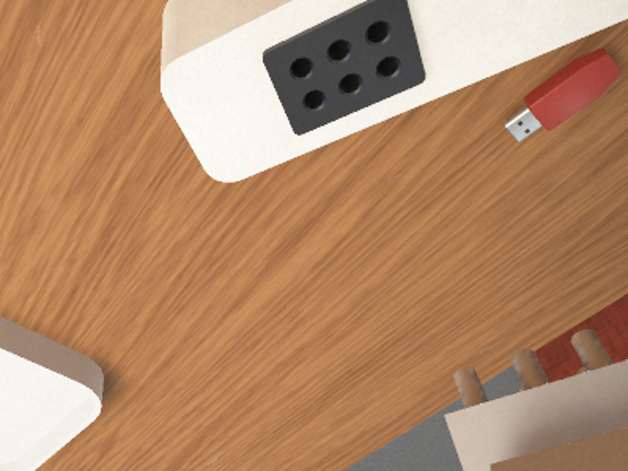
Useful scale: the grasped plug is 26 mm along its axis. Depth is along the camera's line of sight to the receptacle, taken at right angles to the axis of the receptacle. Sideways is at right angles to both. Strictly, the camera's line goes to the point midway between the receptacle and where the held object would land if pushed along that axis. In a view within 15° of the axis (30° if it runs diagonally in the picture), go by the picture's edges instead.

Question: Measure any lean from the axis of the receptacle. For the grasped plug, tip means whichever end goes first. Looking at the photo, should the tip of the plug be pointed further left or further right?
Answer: It should be pointed further right.

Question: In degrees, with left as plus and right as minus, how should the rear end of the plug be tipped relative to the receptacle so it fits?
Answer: +3°
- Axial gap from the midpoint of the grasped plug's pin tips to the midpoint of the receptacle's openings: 76.3 mm

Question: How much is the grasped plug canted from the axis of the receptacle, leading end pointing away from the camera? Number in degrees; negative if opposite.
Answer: +4

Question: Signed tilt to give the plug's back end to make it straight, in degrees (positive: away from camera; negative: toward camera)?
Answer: +4°
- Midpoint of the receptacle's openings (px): (345, 68)
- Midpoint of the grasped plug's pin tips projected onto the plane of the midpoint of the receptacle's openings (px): (419, 93)

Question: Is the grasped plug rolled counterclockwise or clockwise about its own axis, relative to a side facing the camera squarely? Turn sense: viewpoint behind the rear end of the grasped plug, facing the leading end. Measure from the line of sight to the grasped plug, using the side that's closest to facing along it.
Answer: Clockwise
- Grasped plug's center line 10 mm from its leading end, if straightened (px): (547, 430)
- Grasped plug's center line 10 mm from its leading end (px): (551, 426)

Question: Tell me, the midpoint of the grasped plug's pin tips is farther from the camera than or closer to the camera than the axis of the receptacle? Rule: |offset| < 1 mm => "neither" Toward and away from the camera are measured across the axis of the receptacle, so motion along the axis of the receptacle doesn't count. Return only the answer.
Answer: Farther
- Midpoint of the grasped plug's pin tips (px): (526, 373)
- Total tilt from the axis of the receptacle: 5°
